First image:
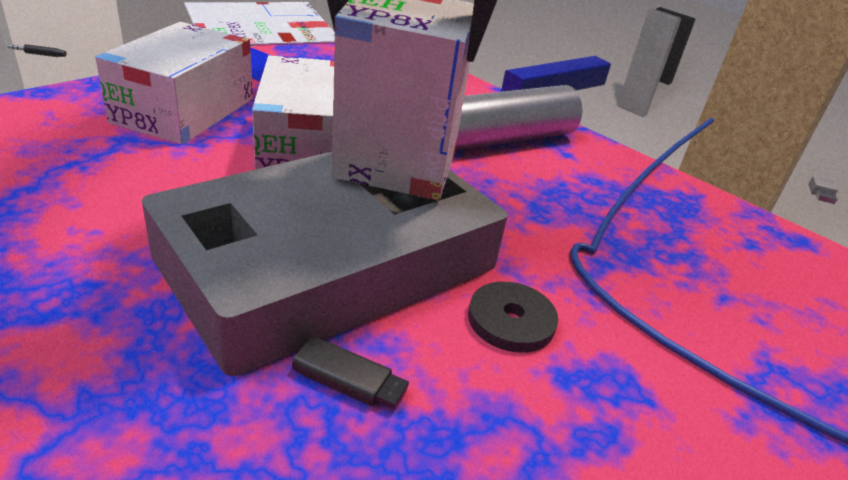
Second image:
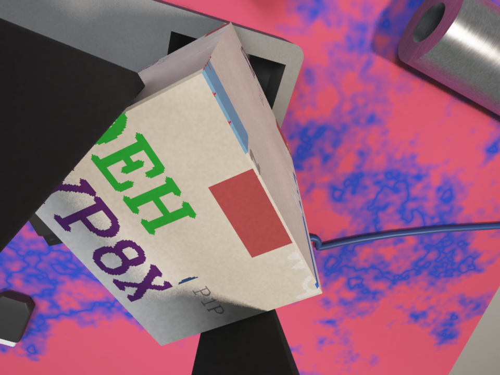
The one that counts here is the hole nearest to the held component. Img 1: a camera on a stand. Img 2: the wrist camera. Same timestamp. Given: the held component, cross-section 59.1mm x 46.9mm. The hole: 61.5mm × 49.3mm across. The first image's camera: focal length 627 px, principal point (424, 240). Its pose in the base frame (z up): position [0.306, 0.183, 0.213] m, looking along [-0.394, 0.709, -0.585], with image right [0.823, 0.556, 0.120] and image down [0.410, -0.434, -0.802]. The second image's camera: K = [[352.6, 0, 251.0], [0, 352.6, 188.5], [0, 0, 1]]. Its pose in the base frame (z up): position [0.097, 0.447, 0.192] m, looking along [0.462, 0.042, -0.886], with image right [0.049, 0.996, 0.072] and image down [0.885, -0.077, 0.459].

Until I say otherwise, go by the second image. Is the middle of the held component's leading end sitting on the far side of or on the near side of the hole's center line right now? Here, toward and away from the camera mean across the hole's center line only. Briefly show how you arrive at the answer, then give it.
The second image: leading end at (214, 113), hole at (213, 118)
The first image: leading end at (395, 165), hole at (398, 175)
Let g be the gap along the axis, d the offset away from the second image's camera, and s the offset to the right in the second image
s ≈ 0.1 mm
In the second image it looks -1.9 mm out along the axis: 0.28 g + 0.96 d = -1.9
In the first image it looks 5.4 mm out along the axis: 0.86 g - 0.34 d + 0.37 s = 5.4
Solving: g = 4.9 mm, d = -3.4 mm
So: Near side

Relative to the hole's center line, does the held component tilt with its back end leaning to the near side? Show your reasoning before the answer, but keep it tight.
If it were straight, the held component would be seen about 15° from end-on
It's seen about 19° from end-on
Its back end leans 19 - 15 = 4° to the far side, so its leading end points to the near side
So: No

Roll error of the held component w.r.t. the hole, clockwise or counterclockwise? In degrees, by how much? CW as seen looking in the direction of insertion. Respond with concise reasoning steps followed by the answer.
Across its leading end, its midline runs from (169, 135) to (261, 91)
Matched to the hole, that would run from (162, 99) to (264, 127)
So it's rolled about 42° counterclockwise
So: Counterclockwise, 42°

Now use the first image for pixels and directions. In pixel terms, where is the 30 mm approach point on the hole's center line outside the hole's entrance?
(404, 127)

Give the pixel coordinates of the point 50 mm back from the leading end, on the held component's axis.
(403, 84)

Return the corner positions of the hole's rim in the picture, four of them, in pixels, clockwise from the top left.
(332, 160), (402, 143), (467, 191), (394, 214)

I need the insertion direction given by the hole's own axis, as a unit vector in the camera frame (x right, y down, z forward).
[-0.12, 0.80, 0.59]

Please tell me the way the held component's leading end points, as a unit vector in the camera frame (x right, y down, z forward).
[-0.11, 0.75, 0.66]

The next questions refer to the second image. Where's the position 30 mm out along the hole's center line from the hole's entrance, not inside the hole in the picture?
(211, 140)

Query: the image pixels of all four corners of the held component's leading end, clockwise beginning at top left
(131, 75), (230, 23), (288, 148), (201, 185)

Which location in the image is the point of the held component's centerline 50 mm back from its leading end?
(199, 164)

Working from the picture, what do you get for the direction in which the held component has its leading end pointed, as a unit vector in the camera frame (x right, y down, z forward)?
[0.00, -0.50, 0.86]

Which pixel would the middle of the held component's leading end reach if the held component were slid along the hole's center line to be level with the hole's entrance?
(214, 111)

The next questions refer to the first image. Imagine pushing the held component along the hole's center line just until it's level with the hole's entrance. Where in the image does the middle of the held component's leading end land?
(394, 173)

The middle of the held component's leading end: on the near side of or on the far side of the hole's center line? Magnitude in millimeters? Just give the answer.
Far side, 2.4 mm

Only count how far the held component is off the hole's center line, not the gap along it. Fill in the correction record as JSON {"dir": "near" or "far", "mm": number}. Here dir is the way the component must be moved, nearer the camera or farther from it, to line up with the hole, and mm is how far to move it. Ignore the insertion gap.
{"dir": "near", "mm": 2.4}
